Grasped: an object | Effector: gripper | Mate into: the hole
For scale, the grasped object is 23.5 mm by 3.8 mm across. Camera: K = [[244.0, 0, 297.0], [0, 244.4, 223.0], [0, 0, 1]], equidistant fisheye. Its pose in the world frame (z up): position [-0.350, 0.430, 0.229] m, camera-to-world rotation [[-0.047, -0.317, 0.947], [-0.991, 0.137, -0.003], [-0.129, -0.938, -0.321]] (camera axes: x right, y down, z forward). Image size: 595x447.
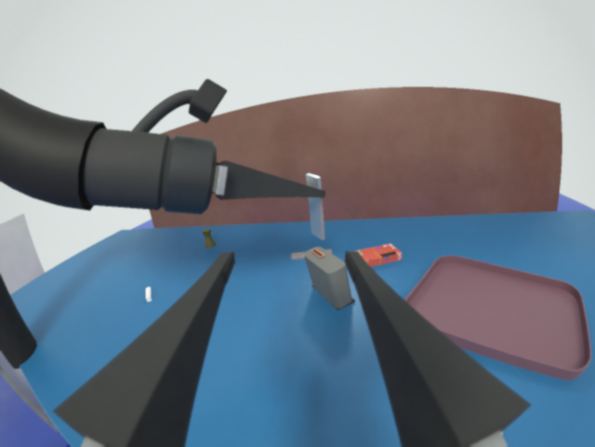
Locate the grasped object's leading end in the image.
(318, 236)
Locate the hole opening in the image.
(317, 252)
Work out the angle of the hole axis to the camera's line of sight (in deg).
60
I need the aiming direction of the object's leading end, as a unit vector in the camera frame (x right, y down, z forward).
[0.11, 0.90, 0.43]
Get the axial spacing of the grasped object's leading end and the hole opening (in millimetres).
32
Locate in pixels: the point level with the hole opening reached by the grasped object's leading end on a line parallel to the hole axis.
(323, 257)
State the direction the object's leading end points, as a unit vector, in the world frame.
[0.12, 0.02, -0.99]
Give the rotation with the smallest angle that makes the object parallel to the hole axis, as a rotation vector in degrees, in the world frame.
[-9, 4, -1]
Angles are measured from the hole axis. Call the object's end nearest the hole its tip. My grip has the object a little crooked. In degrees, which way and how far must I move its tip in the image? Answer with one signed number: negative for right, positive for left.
-9°
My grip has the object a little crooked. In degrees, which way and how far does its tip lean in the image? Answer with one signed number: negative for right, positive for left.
9°
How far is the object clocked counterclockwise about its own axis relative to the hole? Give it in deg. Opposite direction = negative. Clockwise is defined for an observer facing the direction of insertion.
4
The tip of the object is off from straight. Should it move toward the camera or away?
toward
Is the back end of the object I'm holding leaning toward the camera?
Yes.
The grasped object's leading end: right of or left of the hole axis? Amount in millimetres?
6 mm right
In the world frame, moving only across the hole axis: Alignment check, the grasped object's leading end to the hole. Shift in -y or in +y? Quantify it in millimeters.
6 mm +y
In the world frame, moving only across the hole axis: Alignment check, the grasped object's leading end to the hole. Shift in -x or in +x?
+x
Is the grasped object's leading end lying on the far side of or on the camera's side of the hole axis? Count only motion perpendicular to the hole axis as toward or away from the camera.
camera's side
